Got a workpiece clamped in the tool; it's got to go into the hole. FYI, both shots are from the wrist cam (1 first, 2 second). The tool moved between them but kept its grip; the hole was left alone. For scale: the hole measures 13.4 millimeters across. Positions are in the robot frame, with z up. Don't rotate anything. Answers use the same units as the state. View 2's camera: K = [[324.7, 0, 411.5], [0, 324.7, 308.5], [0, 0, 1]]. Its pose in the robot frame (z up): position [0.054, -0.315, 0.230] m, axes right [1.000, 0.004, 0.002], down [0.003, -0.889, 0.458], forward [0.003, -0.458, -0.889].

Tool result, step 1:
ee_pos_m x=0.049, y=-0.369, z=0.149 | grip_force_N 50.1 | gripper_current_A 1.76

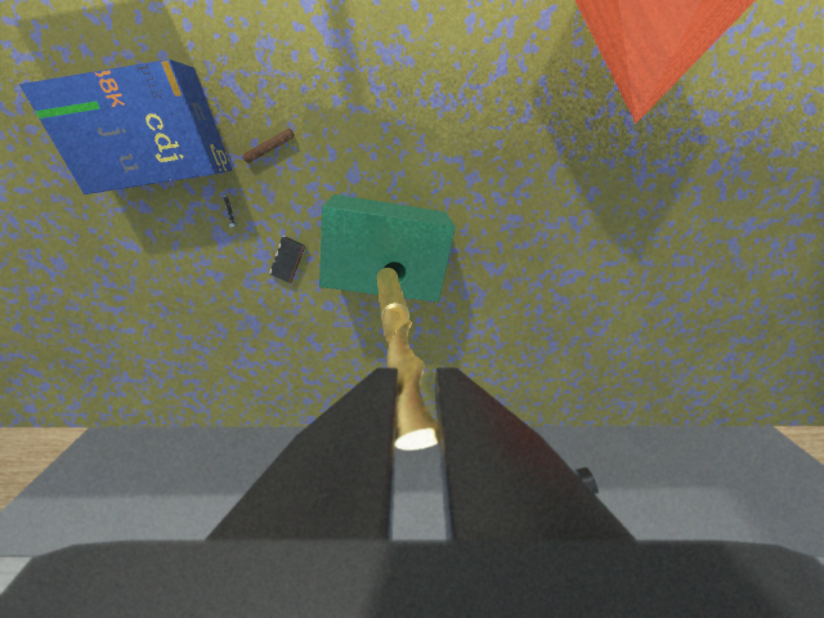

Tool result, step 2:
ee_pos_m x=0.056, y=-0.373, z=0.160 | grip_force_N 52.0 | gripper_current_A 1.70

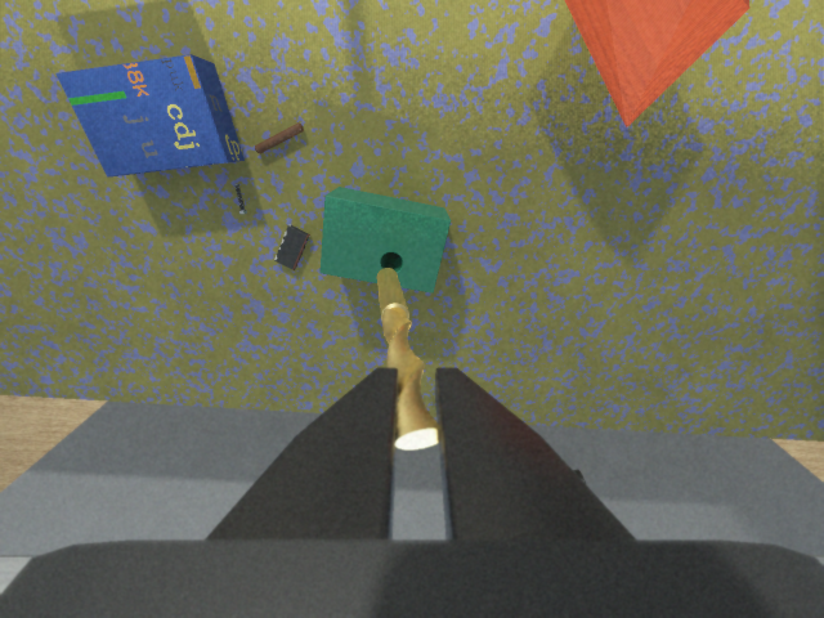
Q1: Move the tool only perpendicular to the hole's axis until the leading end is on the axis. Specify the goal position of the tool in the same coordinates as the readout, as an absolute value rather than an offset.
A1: x=0.057, y=-0.374, z=0.160

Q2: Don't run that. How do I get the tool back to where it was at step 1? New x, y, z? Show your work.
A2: Now at x=0.056, y=-0.373, z=0.160
Move by x=-0.007, y=0.004, z=-0.011
x: 0.056 - 0.007 = 0.049
y: -0.373 + 0.004 = -0.369
z: 0.160 - 0.011 = 0.149
Answer: x=0.049, y=-0.369, z=0.149

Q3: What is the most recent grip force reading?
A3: 52.0 N
